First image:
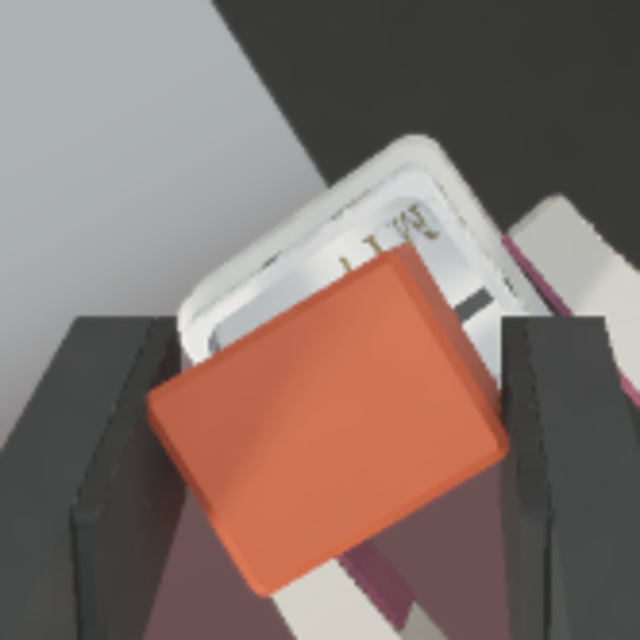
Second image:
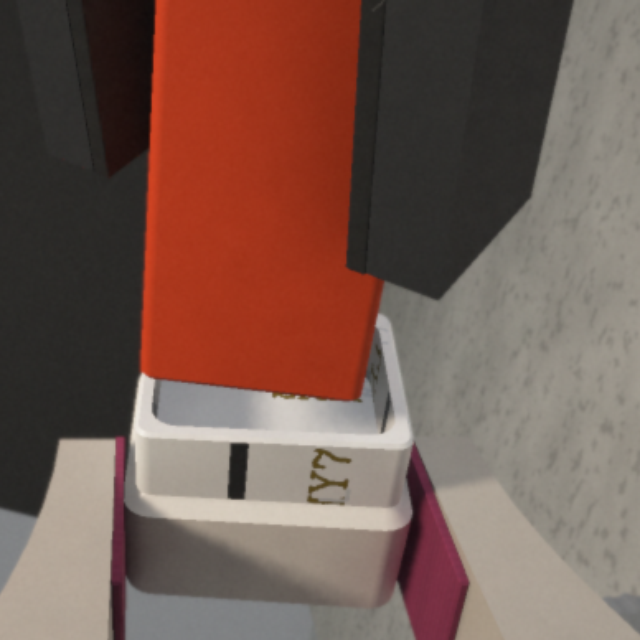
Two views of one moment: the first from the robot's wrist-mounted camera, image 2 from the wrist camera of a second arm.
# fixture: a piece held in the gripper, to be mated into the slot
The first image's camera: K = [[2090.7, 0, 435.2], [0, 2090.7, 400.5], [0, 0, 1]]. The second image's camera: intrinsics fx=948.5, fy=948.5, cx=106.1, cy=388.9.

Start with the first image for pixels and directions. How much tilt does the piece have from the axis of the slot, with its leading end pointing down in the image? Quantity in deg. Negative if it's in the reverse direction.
5.8
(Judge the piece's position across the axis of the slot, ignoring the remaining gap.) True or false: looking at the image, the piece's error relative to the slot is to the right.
False
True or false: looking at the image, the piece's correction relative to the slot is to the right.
True
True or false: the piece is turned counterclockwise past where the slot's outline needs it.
False
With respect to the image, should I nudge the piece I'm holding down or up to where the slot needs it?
up
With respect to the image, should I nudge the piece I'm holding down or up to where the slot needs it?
up
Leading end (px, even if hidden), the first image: (356, 380)
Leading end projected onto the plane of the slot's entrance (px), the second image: (251, 375)
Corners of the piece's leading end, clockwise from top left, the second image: (168, 304), (348, 323), (351, 402), (147, 378)
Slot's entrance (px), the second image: (270, 368)
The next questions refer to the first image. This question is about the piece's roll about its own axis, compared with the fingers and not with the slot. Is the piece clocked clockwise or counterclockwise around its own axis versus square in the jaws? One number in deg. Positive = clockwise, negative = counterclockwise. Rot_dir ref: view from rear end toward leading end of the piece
-31.1
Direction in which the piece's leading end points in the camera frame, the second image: [-0.01, 0.83, 0.56]
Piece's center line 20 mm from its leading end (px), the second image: (274, 172)
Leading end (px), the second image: (253, 349)
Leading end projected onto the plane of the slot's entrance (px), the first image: (358, 373)
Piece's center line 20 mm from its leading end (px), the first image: (343, 399)
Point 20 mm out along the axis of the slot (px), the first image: (360, 389)
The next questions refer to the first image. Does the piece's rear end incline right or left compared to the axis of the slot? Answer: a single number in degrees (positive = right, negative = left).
-1.0
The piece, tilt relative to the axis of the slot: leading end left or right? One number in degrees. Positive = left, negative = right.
-1.0
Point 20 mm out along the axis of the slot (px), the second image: (284, 207)
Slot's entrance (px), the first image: (368, 349)
